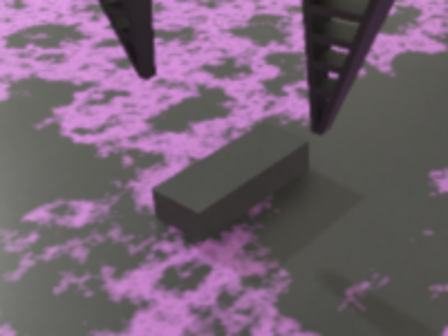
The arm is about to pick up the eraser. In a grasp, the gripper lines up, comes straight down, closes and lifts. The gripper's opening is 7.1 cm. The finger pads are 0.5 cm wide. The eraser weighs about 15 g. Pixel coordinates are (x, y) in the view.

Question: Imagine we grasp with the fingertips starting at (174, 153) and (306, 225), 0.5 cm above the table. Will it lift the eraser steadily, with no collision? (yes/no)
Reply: yes
